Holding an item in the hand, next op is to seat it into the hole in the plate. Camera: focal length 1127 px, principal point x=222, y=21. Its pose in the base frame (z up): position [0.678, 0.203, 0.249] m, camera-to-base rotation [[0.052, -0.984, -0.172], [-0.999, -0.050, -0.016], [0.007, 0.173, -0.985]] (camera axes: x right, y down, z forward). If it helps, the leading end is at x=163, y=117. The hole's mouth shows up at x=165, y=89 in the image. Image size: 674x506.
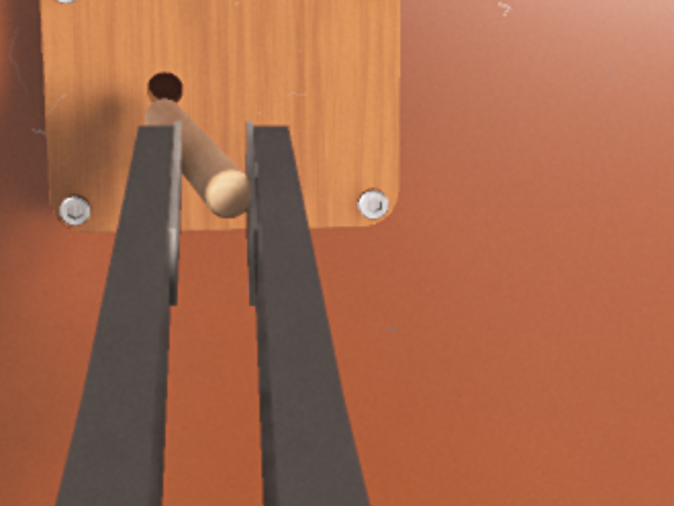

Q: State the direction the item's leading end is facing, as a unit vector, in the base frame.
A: [-0.04, 0.24, -0.97]
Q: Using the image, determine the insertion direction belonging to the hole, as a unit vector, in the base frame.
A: [0.00, 0.00, -1.00]
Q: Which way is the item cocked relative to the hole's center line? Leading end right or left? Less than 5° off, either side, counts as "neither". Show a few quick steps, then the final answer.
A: Leading end at x=163, y=117
30 mm back along its center line: x=199, y=159
If it were straight, that would be at x=154, y=165
The difference has a component of 44.5 px right
At about 6.23 px/mm, that's 44.5 / 6.23 = 7.1 mm
Its tail end leans asin(7.1 / 30) = 14° that way, so its leading end points left
Answer: Left
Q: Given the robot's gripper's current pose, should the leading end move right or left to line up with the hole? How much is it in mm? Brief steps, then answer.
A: Leading end at x=163, y=117, hole at x=165, y=89
Gap along the axis ≈ 21.2 mm
Pushed straight in, it lands at x=167, y=91
Its miss has a component of 2.9 px right
Scale that way ≈ 4.88 px/mm
Offset = 2.9 / 4.88 = 0.6 mm
Answer: Left, 0.6 mm
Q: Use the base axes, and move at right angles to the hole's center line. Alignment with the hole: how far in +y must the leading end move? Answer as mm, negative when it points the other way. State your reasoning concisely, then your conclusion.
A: Move right ≈ -0.6 mm, along [0.05, -1.00, 0.00]
Move down in the image ≈ -0.3 mm, along [-1.00, -0.05, 0.00]
y: -0.6 × -1.0 + -0.3 × -0.05 = 0.6 mm
Answer: 0.6
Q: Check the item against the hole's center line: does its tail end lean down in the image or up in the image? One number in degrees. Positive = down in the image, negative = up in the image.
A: -1
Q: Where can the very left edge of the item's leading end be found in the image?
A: x=146, y=118
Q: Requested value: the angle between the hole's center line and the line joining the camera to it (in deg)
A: 14°
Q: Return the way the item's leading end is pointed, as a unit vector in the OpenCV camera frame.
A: [-0.25, -0.14, 0.96]
